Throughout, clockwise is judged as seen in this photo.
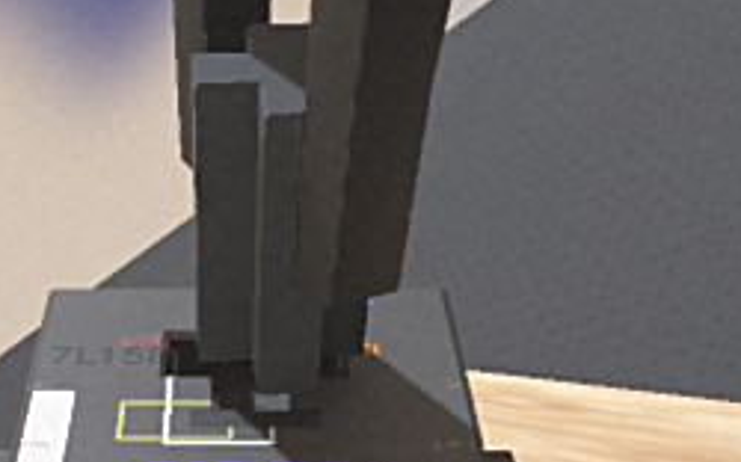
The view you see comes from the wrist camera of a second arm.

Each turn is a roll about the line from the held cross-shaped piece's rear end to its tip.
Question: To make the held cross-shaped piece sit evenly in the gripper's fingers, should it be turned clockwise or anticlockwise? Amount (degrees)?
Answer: 21° anticlockwise
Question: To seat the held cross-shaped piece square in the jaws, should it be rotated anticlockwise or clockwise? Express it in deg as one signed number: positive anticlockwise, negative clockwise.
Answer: 21
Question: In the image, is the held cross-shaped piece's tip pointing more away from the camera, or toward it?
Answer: away
